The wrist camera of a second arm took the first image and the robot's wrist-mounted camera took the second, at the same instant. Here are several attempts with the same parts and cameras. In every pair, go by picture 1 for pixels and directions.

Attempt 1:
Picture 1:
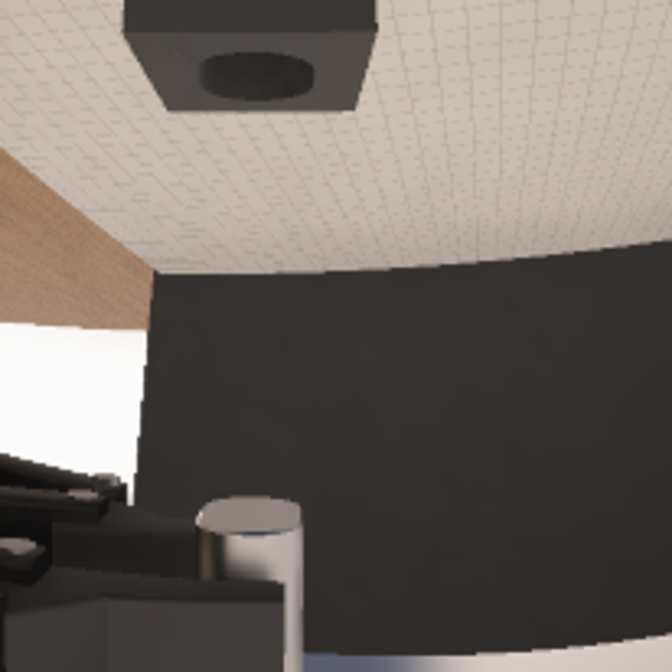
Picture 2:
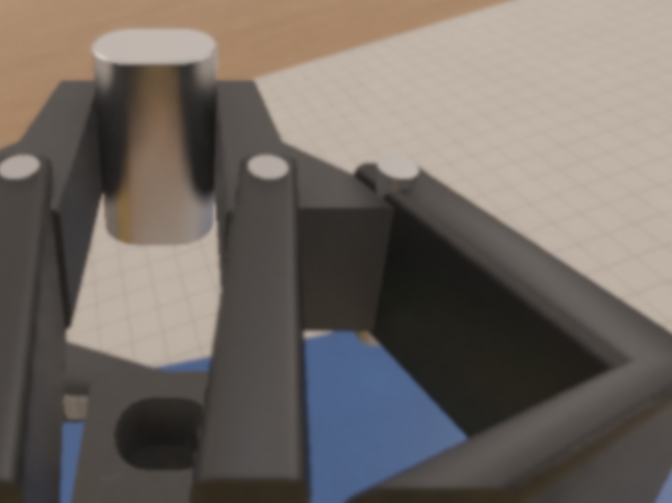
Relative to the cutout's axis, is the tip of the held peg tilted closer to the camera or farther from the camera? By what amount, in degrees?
0.0°
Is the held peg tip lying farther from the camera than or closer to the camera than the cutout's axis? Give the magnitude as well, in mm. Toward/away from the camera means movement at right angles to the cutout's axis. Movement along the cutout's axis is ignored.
0.0 mm
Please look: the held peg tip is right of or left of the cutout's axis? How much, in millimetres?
0.0 mm
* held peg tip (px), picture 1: (251, 513)

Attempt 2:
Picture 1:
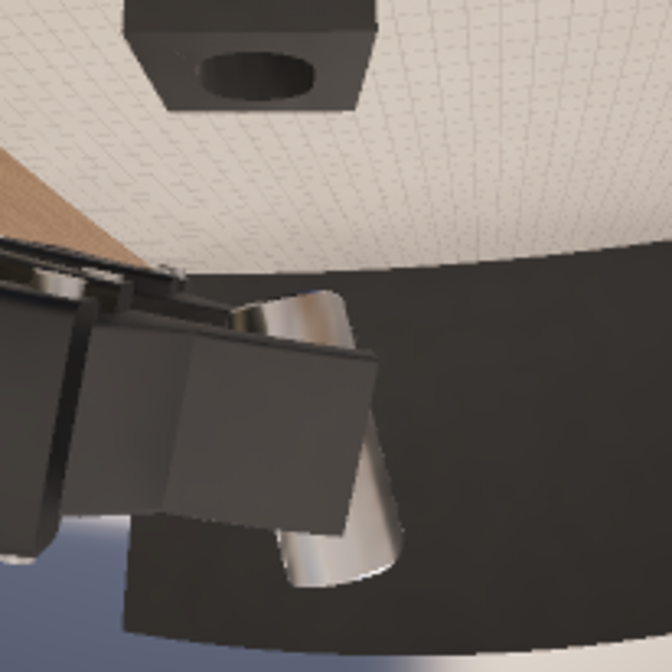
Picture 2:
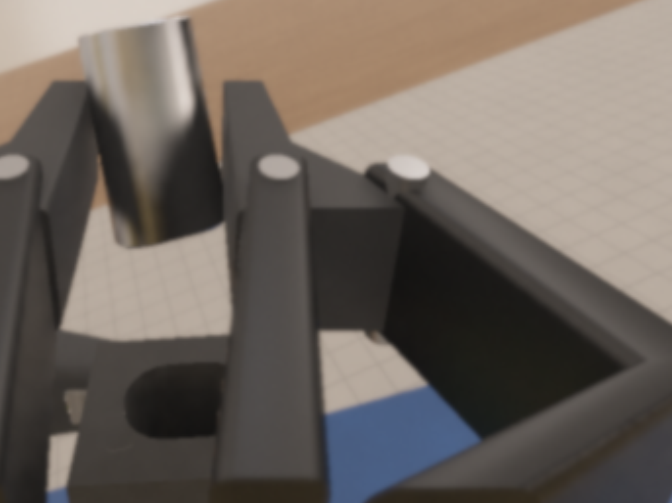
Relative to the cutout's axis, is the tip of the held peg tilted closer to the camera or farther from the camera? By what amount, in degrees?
6.8° farther
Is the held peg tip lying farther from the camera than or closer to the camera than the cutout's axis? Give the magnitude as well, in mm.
0.2 mm closer
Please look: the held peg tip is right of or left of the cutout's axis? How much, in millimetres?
3.9 mm right
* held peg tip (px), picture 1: (285, 305)
